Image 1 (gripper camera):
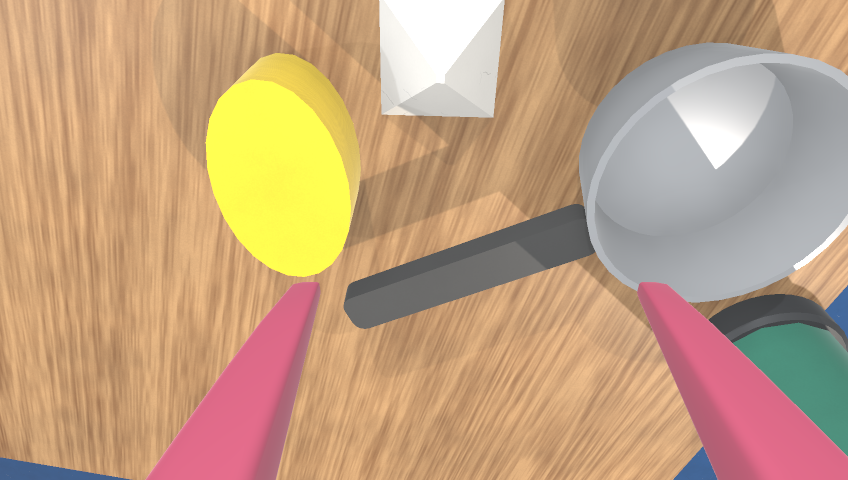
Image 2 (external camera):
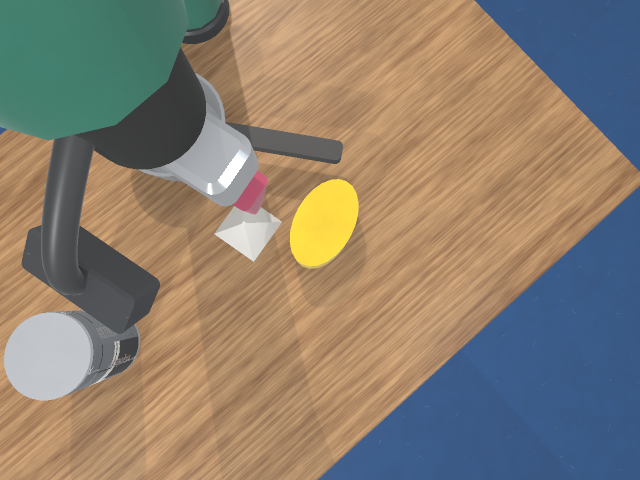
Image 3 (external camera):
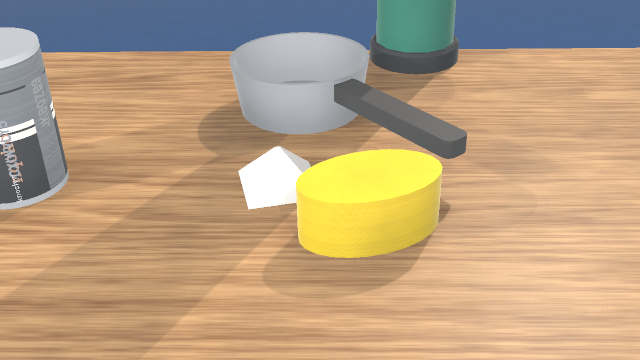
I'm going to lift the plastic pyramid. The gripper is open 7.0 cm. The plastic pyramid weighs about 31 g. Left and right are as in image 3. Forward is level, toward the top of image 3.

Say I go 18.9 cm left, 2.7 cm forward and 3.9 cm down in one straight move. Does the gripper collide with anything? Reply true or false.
false
